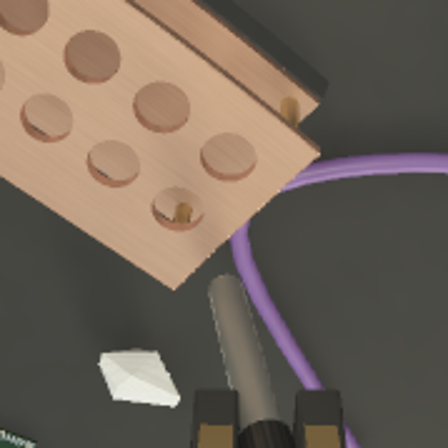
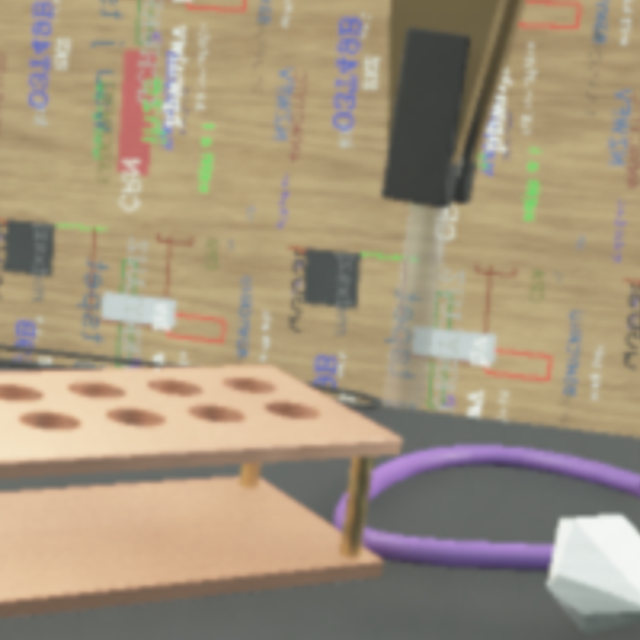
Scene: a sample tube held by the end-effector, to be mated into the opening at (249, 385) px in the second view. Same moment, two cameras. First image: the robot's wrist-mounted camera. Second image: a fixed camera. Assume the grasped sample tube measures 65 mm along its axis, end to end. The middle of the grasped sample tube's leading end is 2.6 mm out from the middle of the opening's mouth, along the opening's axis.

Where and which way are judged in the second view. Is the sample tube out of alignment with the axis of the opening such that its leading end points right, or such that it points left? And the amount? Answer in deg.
0°
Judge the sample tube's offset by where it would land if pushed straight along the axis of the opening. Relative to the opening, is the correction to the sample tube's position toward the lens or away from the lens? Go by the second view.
Away from the lens
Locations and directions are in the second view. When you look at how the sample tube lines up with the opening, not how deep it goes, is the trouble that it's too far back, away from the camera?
No
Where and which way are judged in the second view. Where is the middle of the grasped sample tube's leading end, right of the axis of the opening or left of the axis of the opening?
Right
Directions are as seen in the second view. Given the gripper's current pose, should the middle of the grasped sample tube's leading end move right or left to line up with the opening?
Left
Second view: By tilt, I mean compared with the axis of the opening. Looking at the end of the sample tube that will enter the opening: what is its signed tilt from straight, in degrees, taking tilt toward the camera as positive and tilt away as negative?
14°
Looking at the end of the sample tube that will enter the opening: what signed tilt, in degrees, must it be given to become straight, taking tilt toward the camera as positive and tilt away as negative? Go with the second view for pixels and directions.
-14°
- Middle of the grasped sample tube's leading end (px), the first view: (225, 287)
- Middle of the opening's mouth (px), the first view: (228, 157)
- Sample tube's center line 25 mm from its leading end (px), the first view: (241, 348)
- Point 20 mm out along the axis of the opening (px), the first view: (219, 202)
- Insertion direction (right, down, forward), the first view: [0.06, -0.72, 0.69]
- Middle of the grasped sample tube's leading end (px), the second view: (402, 408)
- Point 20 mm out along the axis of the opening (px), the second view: (260, 302)
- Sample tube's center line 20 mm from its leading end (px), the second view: (414, 321)
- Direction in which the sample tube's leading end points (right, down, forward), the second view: [-0.14, 0.99, -0.06]
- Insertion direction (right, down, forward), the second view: [-0.13, 0.97, 0.19]
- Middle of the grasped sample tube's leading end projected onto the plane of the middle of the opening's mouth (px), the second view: (400, 419)
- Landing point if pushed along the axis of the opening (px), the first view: (226, 281)
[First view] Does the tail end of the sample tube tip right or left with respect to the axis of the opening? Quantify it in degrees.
13° right
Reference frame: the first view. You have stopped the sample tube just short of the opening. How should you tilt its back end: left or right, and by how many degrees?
Left, 13°
